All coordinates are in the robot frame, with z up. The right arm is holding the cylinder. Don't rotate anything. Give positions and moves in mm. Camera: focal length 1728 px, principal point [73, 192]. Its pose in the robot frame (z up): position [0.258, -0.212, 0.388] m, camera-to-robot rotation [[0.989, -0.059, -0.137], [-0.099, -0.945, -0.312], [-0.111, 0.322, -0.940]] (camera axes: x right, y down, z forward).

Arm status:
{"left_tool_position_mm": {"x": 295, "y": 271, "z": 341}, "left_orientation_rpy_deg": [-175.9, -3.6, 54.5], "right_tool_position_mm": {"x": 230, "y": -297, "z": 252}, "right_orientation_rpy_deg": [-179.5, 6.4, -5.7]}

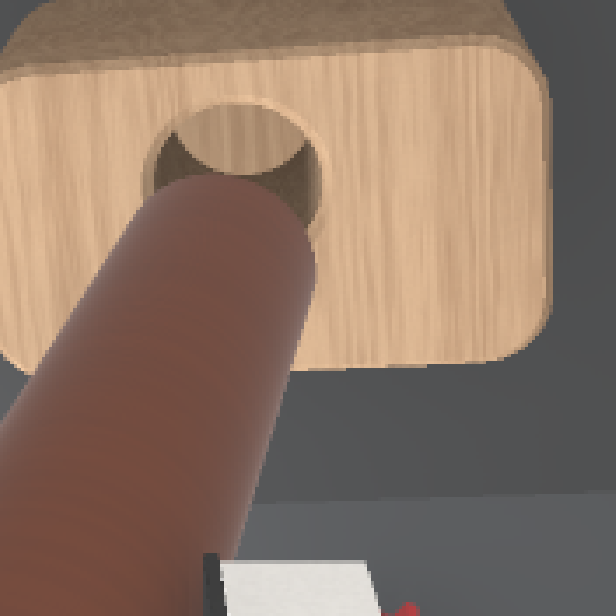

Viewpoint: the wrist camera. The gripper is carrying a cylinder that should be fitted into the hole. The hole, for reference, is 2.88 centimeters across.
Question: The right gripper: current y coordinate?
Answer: -297
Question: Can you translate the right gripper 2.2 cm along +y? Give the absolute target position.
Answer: {"x": 230, "y": -275, "z": 252}
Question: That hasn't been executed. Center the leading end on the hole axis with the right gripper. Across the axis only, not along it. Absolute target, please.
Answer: {"x": 232, "y": -301, "z": 252}
